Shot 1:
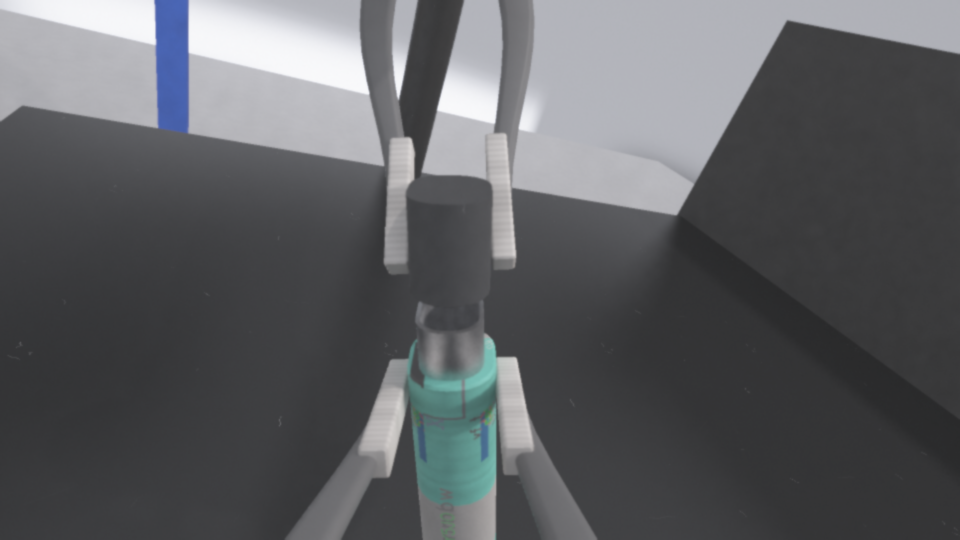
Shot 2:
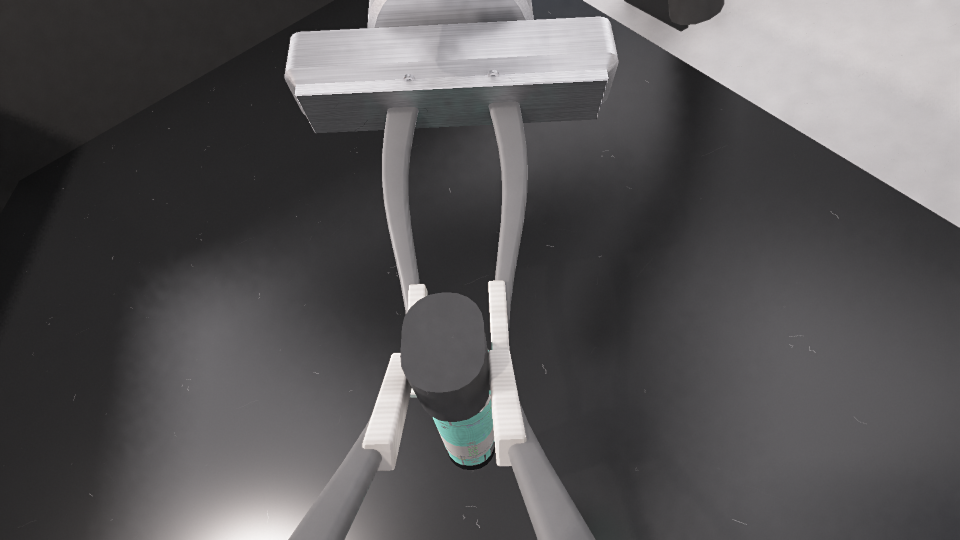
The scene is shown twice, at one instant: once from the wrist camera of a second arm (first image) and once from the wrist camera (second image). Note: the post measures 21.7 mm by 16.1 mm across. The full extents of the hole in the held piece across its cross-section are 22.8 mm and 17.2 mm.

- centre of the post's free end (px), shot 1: (450, 309)
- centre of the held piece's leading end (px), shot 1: (450, 283)
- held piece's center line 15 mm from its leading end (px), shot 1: (450, 226)
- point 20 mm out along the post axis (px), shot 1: (447, 232)
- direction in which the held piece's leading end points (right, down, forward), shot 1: [-0.02, 0.91, 0.42]
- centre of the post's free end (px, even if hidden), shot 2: (454, 358)
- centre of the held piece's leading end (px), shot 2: (454, 376)
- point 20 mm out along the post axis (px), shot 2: (448, 329)
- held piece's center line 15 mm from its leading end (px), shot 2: (447, 355)
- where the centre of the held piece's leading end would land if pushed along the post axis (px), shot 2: (455, 380)
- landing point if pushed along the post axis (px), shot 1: (451, 296)
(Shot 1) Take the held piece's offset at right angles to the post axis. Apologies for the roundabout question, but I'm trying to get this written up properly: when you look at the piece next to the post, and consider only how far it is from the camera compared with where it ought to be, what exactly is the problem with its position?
It's too far from the camera
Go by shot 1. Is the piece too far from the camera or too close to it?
Too far from the camera, by 7 mm.
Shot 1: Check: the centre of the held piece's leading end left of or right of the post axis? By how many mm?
0 mm
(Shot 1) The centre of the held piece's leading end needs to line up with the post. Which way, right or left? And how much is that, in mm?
0 mm
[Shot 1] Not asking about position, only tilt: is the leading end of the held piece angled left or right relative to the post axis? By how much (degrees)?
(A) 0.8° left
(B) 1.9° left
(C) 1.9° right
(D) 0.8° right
B
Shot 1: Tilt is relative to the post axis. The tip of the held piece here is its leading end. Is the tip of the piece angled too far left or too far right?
Too far left
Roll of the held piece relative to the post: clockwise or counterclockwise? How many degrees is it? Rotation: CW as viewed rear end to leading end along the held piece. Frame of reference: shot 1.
0.0°
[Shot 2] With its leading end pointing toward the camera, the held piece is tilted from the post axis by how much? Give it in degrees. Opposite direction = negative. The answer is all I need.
+0.7
